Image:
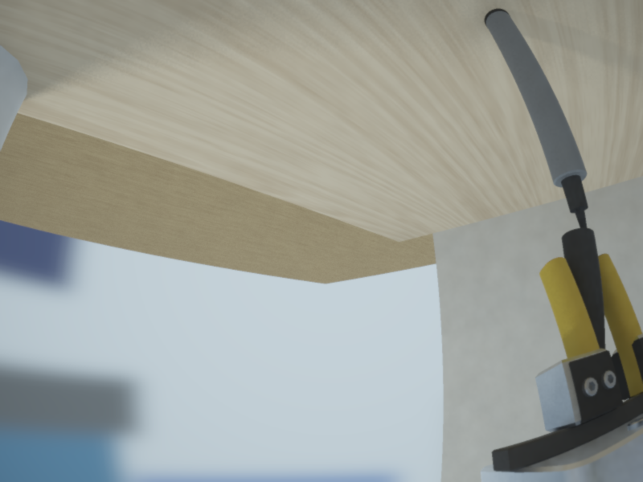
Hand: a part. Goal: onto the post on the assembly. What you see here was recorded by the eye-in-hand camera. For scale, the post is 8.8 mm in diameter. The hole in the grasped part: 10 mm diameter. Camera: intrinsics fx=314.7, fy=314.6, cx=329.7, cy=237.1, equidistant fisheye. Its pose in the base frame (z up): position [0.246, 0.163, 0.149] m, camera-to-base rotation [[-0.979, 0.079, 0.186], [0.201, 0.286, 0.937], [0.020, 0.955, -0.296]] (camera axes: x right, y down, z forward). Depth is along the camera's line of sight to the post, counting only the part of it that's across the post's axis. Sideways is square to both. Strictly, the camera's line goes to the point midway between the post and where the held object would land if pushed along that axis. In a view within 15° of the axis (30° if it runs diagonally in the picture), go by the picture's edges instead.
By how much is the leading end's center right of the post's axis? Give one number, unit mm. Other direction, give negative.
-3
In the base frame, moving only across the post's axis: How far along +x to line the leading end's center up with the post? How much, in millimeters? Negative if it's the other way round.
-4
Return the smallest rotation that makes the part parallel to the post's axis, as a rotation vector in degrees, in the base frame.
[-6, -7, 0]
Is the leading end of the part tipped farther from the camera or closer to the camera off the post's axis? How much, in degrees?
farther, 9°
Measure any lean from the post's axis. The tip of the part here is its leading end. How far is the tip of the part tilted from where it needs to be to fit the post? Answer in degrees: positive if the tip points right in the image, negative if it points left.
+2°
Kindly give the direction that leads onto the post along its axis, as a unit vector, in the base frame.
[0.00, 0.00, -1.00]
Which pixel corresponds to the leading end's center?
x=577, y=234
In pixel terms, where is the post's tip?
x=584, y=230
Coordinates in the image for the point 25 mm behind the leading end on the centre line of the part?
x=585, y=303
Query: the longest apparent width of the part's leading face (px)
33 px
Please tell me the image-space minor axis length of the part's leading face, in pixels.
13 px
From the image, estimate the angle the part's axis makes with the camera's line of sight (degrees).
69°
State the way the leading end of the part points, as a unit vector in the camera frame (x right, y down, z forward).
[0.13, -0.92, 0.37]
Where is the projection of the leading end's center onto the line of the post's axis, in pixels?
x=585, y=234
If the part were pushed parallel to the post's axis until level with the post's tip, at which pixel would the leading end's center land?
x=576, y=230
